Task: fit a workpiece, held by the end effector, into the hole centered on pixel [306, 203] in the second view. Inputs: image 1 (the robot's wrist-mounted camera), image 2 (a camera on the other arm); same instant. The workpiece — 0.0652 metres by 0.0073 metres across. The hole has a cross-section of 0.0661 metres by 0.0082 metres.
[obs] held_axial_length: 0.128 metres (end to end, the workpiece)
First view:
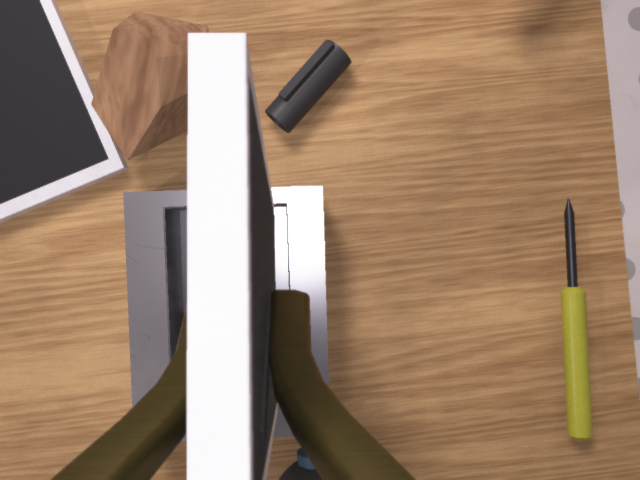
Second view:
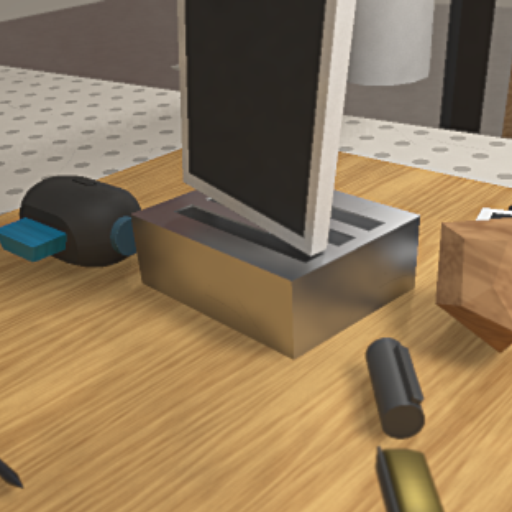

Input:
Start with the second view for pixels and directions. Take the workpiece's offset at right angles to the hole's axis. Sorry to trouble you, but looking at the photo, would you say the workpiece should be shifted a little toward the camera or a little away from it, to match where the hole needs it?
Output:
away

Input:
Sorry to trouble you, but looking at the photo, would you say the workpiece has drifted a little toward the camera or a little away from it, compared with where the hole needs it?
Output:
toward

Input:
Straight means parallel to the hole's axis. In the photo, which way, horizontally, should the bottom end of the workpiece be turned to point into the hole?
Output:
Right

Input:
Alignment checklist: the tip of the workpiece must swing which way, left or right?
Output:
right

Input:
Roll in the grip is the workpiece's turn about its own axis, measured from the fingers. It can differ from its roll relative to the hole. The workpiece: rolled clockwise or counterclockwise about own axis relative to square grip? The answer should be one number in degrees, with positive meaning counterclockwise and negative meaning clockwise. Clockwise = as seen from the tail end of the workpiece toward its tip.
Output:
0.1

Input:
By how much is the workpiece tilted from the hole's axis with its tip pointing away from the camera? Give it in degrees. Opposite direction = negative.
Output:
6.4

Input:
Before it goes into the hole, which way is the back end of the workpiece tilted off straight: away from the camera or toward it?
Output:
The back end is tilted 6.4° toward the camera.
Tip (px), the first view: (264, 307)
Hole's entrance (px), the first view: (181, 308)
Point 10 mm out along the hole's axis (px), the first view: (175, 312)
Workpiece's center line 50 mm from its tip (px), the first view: (255, 304)
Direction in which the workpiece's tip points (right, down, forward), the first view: [-0.04, 0.12, 0.99]
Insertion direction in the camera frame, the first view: [-0.04, -0.02, 1.00]
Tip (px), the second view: (250, 213)
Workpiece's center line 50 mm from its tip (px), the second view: (255, 61)
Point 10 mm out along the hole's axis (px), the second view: (305, 177)
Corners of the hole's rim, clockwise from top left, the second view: (237, 187), (252, 181), (384, 222), (368, 230)
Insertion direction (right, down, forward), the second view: [0.05, 0.81, 0.59]
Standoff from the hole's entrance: 5 mm
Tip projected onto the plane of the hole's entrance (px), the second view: (251, 227)
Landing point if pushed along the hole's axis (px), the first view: (265, 305)

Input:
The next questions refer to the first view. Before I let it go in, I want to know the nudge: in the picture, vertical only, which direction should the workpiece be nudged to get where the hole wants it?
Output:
Down

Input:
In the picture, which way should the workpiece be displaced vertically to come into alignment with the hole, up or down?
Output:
Down
